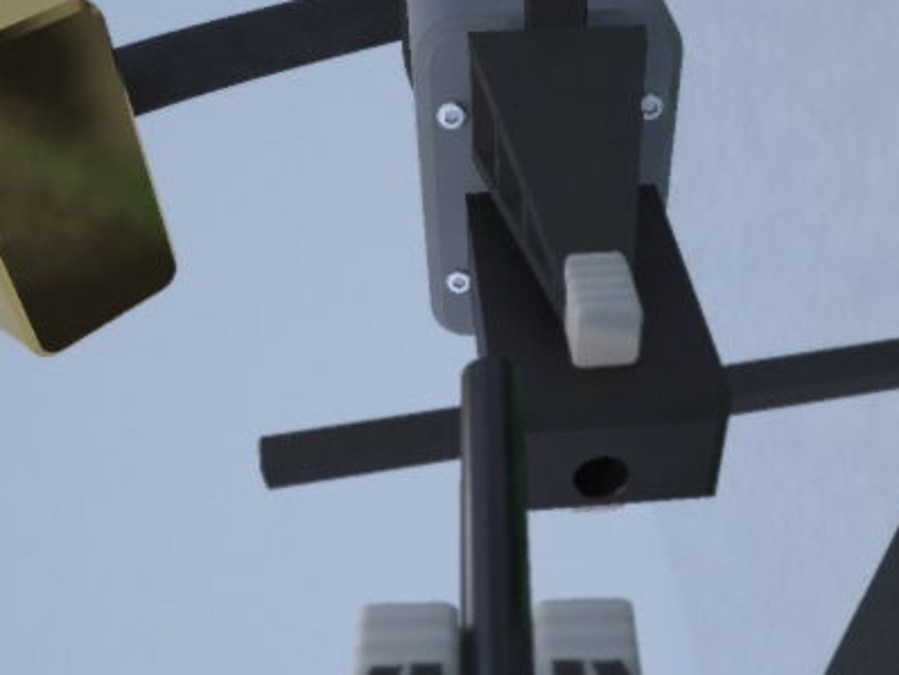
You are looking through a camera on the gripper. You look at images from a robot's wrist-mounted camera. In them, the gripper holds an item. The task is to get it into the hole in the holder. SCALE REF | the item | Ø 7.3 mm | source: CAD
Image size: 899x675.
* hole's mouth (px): (601, 478)
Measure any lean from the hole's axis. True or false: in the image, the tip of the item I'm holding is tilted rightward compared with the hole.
True
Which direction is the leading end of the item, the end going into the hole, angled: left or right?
right
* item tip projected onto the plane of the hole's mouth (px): (486, 346)
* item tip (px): (491, 378)
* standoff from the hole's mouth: 6 mm
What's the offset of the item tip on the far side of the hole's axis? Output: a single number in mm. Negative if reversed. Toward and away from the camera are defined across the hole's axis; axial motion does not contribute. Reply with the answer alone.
-27
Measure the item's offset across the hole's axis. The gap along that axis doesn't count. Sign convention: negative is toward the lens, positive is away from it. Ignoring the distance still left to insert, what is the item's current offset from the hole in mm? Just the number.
-27
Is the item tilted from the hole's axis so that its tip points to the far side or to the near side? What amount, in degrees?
3 deg to the near side
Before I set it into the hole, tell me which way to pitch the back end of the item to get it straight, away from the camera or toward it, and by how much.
Toward the camera by 3°
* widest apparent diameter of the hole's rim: 56 px
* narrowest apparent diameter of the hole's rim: 39 px
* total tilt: 6 deg
